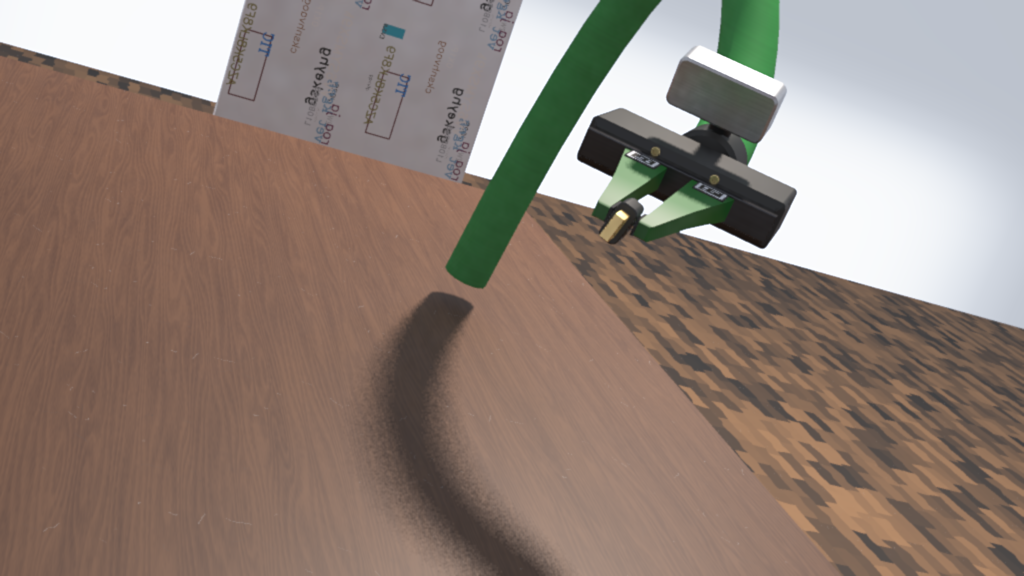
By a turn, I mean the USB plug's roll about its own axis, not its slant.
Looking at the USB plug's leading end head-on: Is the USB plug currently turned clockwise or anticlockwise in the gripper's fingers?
Clockwise
